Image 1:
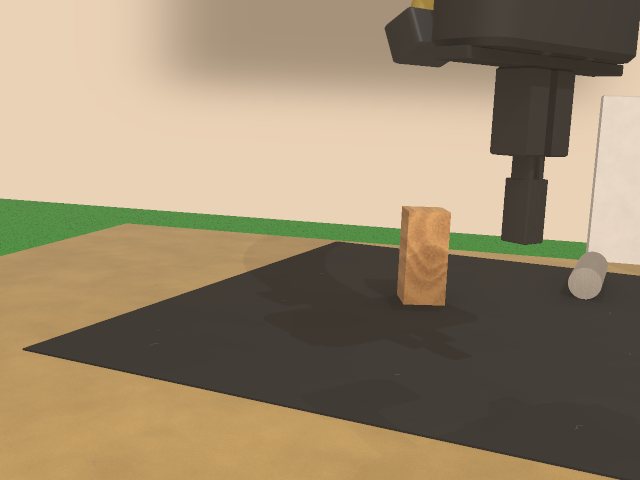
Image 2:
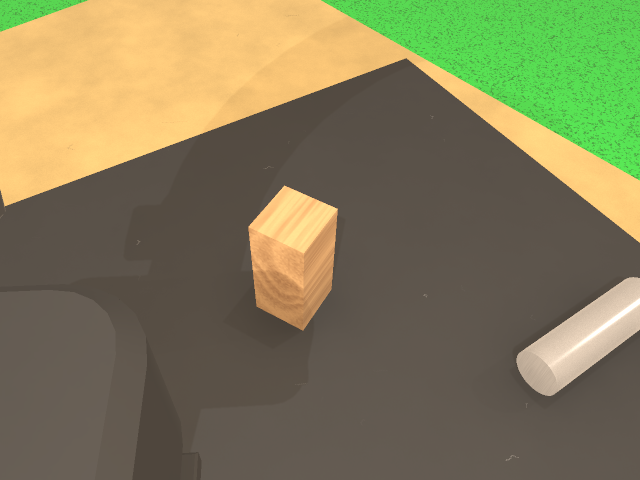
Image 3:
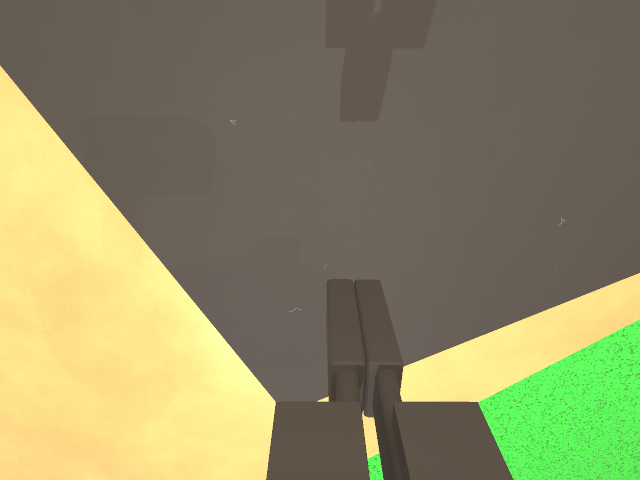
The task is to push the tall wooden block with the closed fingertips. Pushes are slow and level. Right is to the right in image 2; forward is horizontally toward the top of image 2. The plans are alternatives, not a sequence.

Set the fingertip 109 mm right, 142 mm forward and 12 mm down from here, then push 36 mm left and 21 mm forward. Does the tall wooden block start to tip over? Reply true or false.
true

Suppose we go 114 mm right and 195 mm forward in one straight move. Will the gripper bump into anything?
No.

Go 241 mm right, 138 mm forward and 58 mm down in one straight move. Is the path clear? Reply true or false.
false

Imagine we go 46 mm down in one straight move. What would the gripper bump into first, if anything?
Nothing
